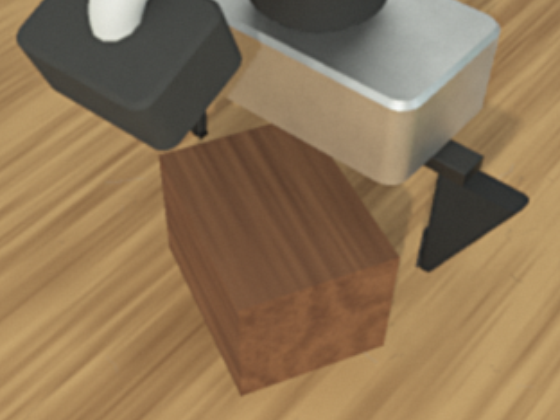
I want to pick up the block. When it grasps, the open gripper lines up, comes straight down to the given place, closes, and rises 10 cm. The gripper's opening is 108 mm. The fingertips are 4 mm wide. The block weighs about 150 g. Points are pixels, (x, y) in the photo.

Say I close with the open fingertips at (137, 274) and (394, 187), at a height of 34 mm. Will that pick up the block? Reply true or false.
true
